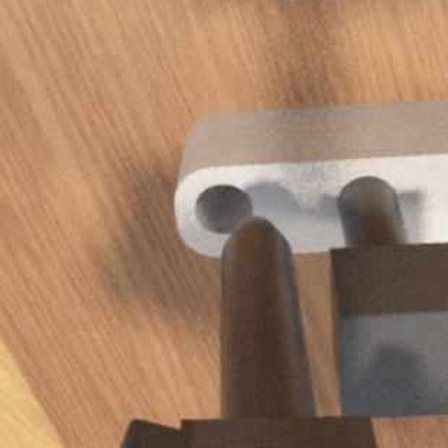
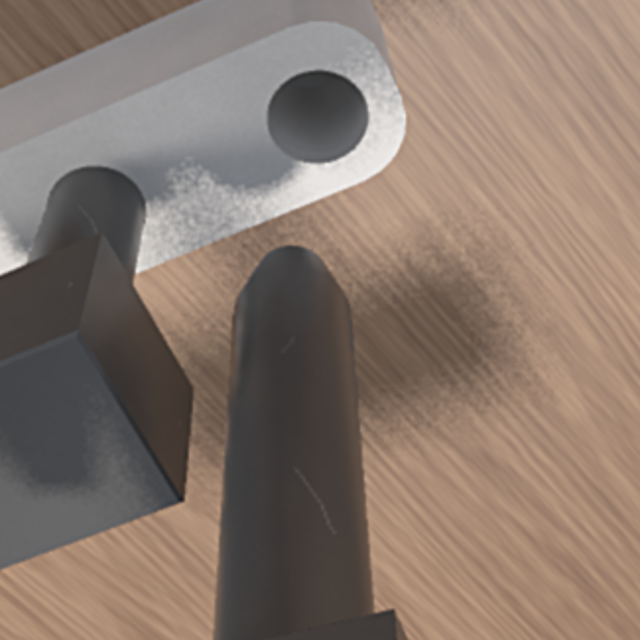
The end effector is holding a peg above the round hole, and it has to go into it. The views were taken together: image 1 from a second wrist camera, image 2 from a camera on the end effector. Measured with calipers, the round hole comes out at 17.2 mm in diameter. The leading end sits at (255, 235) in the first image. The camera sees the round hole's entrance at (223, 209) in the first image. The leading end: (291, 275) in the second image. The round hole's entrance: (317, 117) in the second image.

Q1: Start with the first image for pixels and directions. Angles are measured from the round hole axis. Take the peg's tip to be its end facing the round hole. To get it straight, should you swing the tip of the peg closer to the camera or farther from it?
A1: closer
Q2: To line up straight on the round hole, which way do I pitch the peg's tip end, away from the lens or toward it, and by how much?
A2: Toward the lens, 4°
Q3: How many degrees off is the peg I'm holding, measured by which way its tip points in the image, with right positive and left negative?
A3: -2°
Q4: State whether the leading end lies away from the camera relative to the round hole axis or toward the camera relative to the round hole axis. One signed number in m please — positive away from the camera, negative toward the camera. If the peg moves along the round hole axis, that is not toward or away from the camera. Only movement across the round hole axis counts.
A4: -0.0111
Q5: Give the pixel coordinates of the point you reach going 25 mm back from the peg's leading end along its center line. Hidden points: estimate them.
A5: (259, 293)
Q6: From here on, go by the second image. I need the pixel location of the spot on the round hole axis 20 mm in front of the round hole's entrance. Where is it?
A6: (323, 169)
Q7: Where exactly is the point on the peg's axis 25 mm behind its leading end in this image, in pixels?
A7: (292, 383)
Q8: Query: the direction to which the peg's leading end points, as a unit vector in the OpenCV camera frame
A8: [0.01, -0.47, 0.88]
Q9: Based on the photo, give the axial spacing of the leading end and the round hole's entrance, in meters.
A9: 0.0290 m
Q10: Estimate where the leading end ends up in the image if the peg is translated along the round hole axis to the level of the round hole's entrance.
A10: (288, 188)
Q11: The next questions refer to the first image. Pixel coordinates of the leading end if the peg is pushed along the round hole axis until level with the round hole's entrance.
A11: (255, 177)
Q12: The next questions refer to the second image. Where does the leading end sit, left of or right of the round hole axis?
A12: Left
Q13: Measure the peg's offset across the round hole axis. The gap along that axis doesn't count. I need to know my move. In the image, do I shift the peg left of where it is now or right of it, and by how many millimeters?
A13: Right of it, 5.9 mm
